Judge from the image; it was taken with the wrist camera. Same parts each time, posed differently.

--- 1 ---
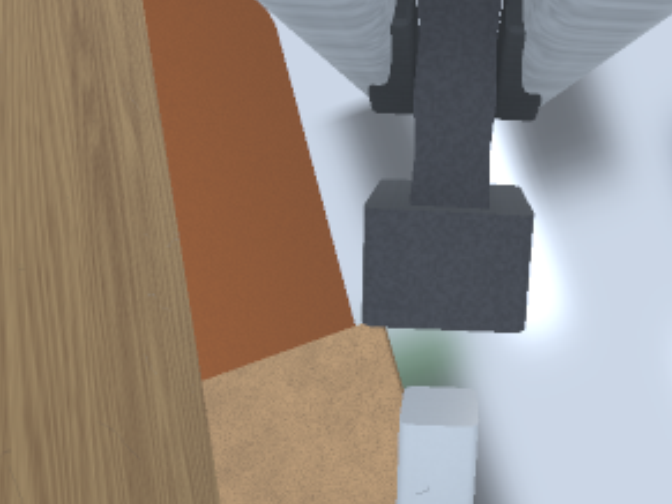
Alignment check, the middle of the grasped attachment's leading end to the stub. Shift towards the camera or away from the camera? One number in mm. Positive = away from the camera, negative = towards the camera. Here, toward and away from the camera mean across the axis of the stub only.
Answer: 0.0
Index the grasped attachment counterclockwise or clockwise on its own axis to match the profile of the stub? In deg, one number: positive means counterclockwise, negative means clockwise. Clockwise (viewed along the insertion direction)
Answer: 0
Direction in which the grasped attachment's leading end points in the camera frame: [-0.06, 0.97, 0.22]

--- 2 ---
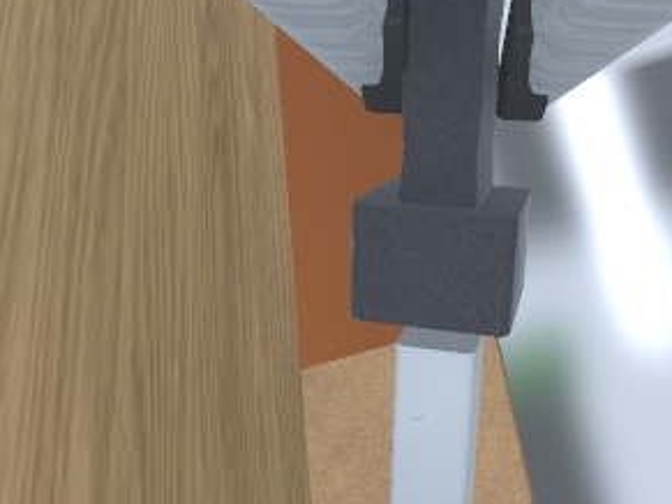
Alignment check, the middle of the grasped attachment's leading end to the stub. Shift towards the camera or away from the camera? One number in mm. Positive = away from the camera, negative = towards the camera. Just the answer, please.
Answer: 0.2
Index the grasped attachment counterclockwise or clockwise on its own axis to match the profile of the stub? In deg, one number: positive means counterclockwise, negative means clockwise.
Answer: 0
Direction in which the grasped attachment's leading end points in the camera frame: [-0.06, 0.97, 0.22]

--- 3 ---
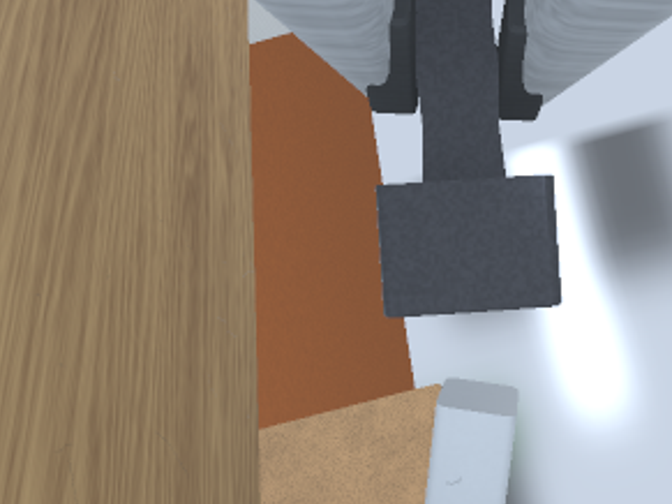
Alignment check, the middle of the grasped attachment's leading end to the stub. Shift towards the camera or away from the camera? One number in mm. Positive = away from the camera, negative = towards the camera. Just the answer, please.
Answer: 6.1
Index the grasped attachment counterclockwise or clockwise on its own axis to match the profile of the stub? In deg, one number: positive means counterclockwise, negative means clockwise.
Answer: -8
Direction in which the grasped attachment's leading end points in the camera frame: [0.07, 1.00, -0.01]

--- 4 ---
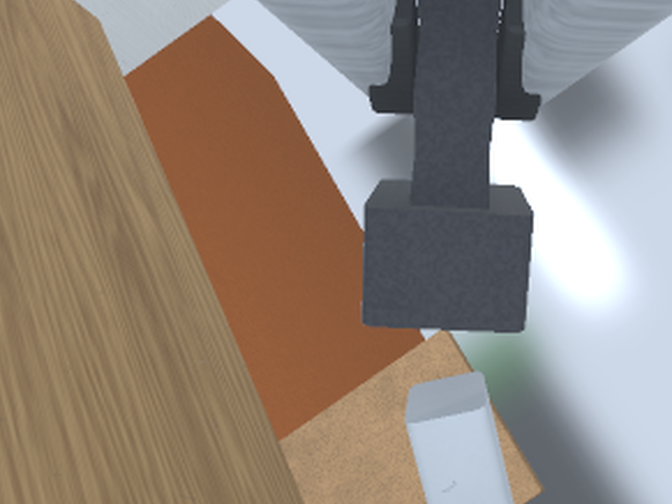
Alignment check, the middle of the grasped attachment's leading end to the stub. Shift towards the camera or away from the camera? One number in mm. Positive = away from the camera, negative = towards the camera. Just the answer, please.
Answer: -3.2
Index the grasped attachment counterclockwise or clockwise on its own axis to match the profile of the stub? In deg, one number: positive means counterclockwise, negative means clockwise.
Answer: 0
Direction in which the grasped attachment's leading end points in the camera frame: [-0.06, 0.97, 0.22]

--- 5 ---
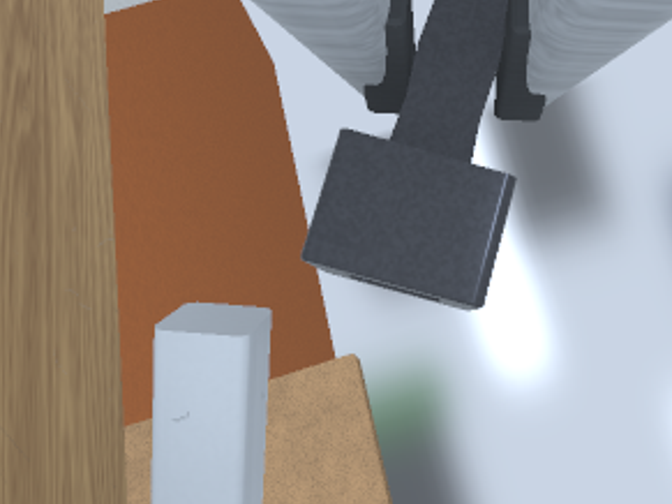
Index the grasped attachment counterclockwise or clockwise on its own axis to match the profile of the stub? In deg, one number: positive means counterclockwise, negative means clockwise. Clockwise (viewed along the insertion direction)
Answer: 0
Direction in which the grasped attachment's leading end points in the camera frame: [-0.26, 0.95, -0.17]

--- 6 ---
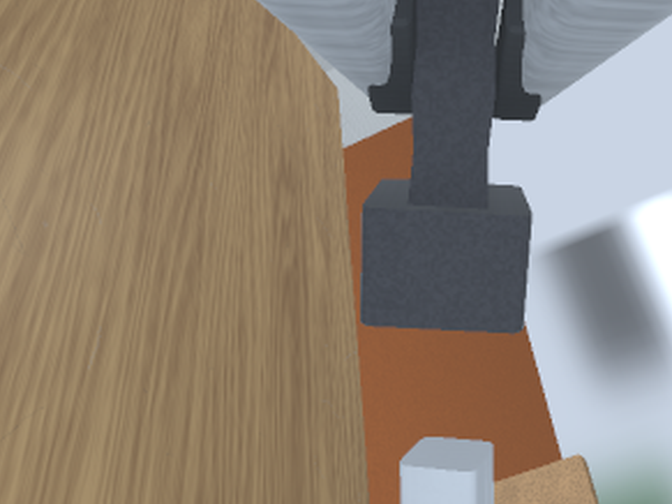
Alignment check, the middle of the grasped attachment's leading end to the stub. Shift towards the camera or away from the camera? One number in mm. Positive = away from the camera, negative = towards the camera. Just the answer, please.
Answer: 0.1
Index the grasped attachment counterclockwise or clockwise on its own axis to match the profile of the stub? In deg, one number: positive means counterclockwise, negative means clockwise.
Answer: -17
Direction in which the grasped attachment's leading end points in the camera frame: [-0.06, 0.97, 0.22]

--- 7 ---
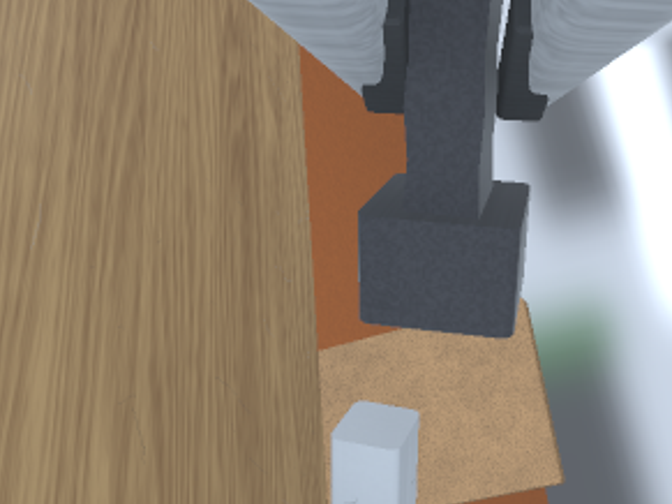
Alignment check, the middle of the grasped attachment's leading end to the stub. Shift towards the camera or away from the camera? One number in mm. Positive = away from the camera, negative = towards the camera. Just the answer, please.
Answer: 1.0
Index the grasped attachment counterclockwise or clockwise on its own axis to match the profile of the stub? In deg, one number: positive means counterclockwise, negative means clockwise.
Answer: -5
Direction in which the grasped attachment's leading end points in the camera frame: [-0.04, 0.94, 0.33]
